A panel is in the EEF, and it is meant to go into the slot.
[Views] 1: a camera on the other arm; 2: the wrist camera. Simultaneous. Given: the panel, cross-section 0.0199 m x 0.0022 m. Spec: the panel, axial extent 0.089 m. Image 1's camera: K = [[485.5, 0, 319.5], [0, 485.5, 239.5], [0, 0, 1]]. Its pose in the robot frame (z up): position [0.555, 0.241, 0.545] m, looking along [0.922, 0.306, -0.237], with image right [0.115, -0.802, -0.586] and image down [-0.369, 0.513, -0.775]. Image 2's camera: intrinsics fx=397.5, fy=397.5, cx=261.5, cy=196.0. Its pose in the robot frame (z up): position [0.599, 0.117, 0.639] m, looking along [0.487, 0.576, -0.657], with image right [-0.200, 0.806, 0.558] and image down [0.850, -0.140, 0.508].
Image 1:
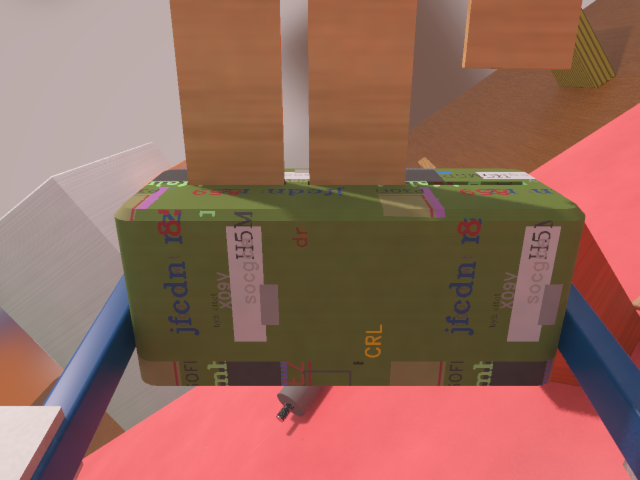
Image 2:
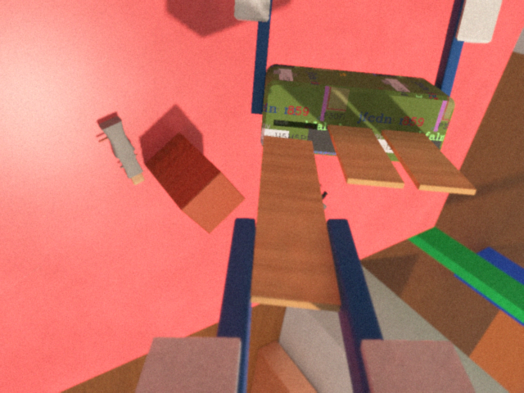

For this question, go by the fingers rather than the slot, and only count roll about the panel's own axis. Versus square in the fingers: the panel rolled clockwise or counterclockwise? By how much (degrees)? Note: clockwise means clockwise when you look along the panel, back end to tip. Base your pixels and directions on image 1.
clockwise, 7°
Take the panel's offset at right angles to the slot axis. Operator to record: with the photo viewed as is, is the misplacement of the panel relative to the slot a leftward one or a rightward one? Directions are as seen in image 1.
Rightward
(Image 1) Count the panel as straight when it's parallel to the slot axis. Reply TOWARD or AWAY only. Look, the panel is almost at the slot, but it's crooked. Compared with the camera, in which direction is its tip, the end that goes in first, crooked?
TOWARD
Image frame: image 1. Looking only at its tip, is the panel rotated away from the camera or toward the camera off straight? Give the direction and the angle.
Toward the camera, 2°
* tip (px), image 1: [515, 68]
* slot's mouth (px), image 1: [476, 183]
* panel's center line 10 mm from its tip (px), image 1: [523, 11]
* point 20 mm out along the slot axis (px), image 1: [488, 83]
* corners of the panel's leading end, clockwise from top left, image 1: [461, 68], [565, 69], [570, 69], [464, 68]
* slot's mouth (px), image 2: [295, 124]
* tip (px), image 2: [287, 140]
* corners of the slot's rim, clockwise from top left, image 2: [273, 119], [318, 123], [317, 129], [273, 125]
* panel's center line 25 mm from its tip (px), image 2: [288, 168]
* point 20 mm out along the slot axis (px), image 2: [298, 140]
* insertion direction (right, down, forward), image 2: [0.03, -0.49, 0.87]
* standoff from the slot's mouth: 0.0227 m
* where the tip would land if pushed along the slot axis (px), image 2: [286, 122]
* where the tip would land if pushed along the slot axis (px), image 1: [499, 184]
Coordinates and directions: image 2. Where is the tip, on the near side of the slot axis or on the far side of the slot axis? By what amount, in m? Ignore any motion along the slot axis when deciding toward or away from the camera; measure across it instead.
near side, 0.0017 m
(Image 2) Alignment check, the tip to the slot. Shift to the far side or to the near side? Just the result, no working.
far side
